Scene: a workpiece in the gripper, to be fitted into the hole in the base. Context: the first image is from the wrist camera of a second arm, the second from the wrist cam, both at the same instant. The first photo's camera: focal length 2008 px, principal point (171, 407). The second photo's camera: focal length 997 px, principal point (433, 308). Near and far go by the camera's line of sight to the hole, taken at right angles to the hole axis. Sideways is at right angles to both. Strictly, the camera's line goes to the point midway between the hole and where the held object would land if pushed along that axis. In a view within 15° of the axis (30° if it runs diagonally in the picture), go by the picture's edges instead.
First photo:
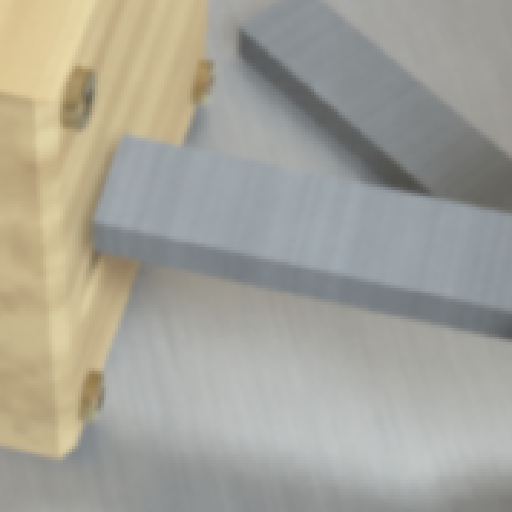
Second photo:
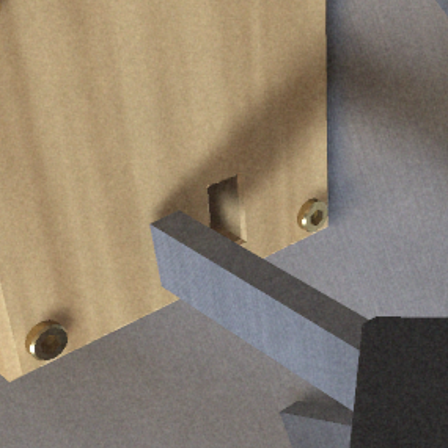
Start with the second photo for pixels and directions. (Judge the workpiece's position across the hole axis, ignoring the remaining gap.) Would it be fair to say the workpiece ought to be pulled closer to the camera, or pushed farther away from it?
pushed
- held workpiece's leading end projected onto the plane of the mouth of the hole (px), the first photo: (95, 189)
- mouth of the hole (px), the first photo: (99, 256)
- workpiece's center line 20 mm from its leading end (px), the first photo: (306, 234)
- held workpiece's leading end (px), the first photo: (108, 192)
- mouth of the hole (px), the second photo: (227, 215)
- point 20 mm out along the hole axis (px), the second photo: (315, 267)
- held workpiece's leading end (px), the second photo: (170, 248)
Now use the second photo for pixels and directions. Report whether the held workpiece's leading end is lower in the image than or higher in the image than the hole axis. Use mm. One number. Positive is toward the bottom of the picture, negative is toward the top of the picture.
+8.8
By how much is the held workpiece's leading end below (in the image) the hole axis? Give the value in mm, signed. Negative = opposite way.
+8.8
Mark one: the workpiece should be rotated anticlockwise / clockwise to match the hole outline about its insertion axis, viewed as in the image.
clockwise
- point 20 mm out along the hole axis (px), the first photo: (286, 299)
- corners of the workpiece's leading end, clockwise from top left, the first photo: (122, 133), (123, 164), (94, 251), (92, 221)
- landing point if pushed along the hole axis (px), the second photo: (164, 245)
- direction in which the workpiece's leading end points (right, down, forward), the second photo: [-0.75, -0.41, 0.52]
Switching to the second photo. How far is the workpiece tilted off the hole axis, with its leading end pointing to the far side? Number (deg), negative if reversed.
+0.7
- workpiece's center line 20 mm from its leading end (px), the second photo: (259, 303)
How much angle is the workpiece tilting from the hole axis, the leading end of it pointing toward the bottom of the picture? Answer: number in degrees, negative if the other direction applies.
+1.0
